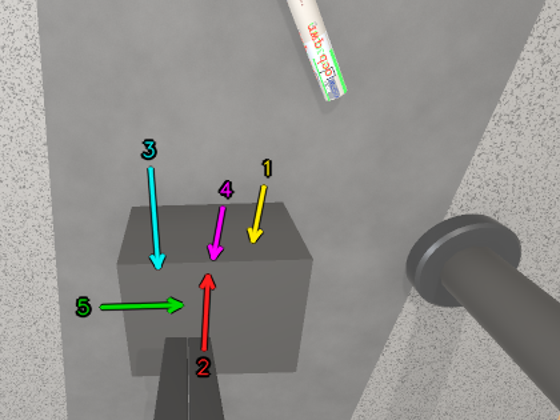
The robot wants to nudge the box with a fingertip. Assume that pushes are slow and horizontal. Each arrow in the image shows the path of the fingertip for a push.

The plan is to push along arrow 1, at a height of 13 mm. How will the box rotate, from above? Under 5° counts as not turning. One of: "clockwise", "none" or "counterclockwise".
clockwise
